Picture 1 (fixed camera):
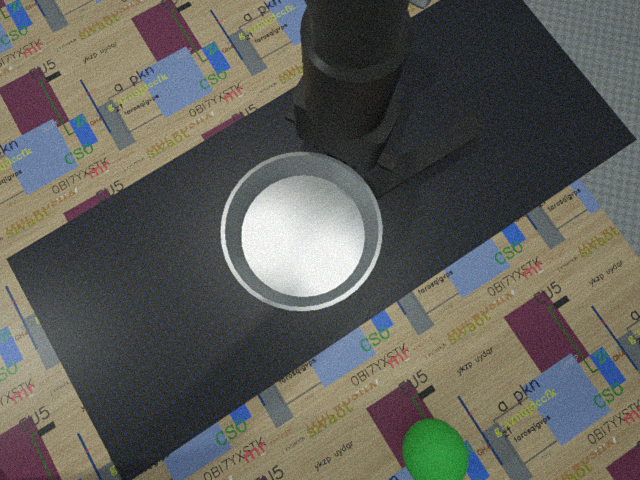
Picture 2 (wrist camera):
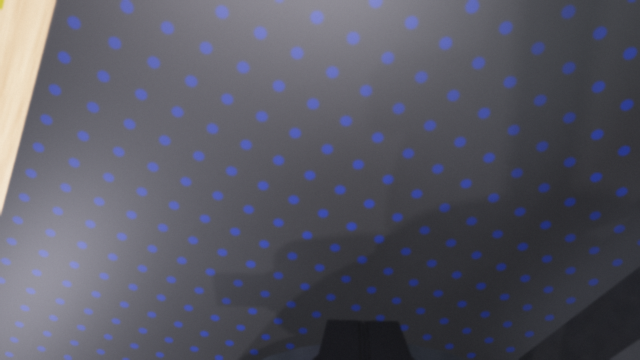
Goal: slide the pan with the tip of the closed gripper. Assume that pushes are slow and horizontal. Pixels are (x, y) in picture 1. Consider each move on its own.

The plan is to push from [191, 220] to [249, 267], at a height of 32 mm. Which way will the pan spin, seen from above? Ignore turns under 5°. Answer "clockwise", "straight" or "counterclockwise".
counterclockwise

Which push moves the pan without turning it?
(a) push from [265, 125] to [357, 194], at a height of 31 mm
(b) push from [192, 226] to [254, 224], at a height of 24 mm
(b)

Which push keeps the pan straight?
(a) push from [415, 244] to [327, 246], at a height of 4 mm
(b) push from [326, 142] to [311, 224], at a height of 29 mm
(b)
